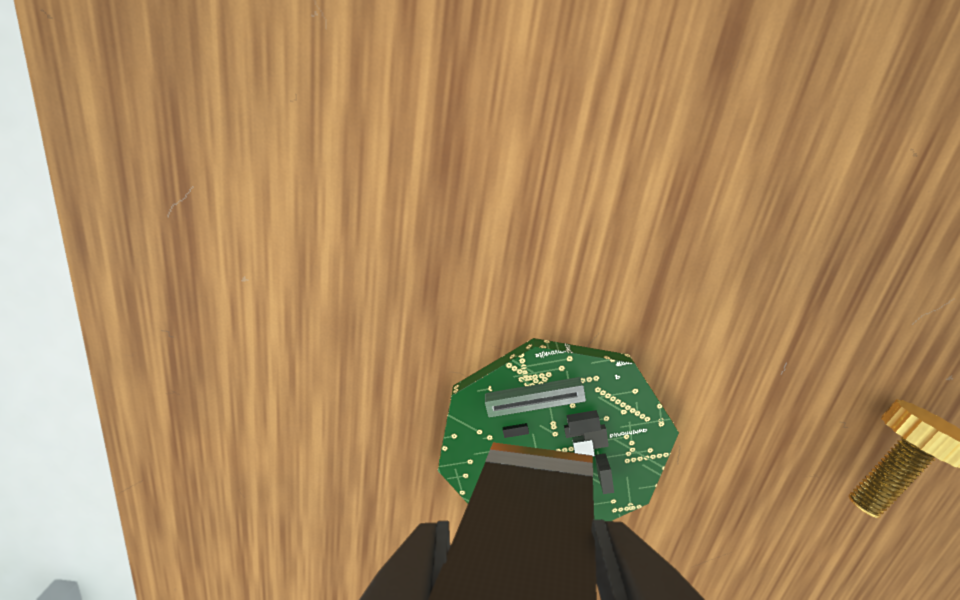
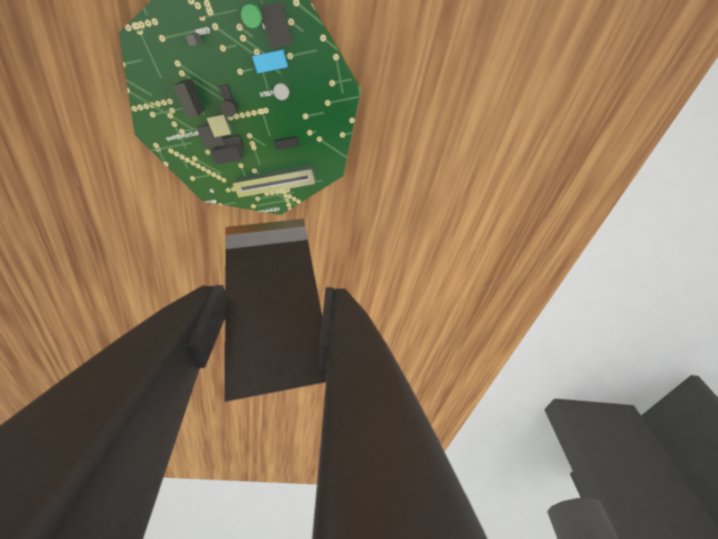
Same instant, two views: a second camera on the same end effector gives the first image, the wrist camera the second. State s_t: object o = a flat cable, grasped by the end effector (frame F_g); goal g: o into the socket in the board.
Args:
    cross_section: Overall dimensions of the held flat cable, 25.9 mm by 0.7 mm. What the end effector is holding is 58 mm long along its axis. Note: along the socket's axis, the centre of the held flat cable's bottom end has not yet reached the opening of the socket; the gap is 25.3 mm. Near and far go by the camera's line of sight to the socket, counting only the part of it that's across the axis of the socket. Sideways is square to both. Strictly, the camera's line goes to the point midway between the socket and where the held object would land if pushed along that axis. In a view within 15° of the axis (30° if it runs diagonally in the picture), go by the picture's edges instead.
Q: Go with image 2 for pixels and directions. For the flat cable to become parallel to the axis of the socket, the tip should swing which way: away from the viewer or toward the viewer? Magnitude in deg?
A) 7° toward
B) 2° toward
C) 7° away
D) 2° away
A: C
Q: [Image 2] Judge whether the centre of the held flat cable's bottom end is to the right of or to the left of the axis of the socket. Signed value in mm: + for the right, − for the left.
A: +2
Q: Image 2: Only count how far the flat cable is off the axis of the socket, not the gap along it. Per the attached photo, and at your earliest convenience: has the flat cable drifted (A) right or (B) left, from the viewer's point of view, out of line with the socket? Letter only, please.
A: A
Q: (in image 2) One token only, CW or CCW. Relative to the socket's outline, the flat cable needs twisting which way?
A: CCW
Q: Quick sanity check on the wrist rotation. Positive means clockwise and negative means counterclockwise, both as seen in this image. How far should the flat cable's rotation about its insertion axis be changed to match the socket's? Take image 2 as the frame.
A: -12°
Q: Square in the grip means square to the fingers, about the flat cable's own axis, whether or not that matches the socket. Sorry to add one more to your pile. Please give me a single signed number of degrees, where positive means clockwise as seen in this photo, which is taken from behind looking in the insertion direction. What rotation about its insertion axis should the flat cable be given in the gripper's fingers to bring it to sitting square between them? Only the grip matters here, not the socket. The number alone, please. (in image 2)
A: -2
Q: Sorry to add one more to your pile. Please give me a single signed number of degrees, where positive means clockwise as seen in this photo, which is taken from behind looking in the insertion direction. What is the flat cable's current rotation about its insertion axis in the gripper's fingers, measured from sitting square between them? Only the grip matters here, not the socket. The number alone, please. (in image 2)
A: 2
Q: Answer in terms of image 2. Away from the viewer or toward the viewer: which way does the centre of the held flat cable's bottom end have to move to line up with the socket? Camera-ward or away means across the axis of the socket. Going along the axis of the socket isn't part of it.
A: toward
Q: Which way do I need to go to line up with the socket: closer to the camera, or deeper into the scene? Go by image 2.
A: Closer to the camera.
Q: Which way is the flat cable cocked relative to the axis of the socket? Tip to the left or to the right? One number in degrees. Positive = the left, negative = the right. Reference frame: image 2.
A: +16
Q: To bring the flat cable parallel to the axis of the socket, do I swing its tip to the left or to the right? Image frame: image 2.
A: right
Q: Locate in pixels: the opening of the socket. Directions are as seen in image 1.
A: (535, 401)
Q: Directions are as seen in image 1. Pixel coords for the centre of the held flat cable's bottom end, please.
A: (541, 449)
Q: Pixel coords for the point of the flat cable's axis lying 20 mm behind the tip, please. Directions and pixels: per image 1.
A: (533, 493)
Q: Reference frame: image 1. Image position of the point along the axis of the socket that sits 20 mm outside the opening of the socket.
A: (541, 444)
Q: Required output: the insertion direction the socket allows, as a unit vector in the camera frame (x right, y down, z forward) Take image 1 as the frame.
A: [0.02, -0.38, 0.93]
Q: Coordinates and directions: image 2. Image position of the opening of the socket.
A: (274, 183)
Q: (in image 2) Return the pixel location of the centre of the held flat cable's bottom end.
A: (265, 223)
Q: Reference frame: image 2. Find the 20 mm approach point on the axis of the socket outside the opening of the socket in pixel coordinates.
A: (265, 208)
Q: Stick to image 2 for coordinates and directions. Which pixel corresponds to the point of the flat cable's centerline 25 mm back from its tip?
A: (270, 281)
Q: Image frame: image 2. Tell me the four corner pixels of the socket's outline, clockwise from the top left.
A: (240, 187), (307, 175), (308, 179), (241, 191)
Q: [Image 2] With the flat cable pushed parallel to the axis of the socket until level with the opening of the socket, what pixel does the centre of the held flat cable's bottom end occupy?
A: (276, 189)
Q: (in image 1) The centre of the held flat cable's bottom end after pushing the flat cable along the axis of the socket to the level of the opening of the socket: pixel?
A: (532, 394)
